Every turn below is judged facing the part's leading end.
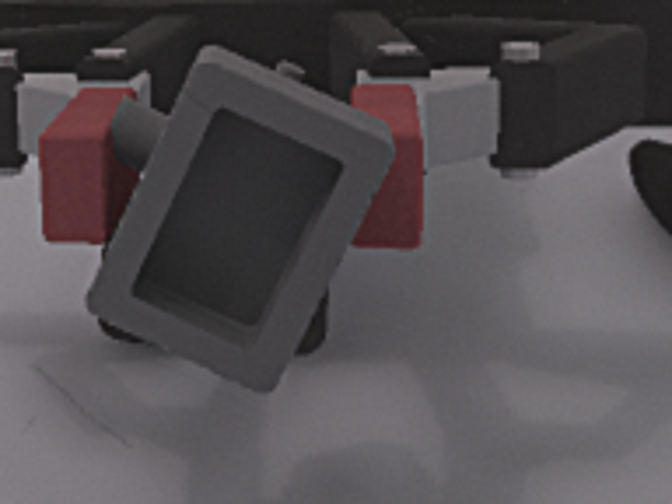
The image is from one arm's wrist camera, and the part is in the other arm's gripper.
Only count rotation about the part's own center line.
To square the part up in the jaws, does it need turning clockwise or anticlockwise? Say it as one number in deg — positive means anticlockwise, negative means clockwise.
26
